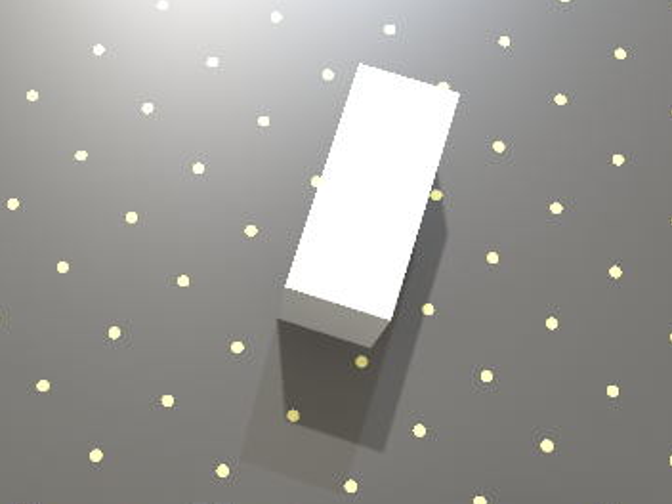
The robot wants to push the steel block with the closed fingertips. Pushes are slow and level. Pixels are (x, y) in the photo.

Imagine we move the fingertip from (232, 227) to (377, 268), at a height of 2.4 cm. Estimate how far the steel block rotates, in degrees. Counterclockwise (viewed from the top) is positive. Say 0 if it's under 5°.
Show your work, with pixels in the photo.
In the photo, it goes mostly right.
The center of mass is at (365, 209). Projected to the push's height, it's at (370, 197).
The push's line passes below the center of mass.
Pushing right, below the center of mass, turns it counterclockwise.
Answer: 47
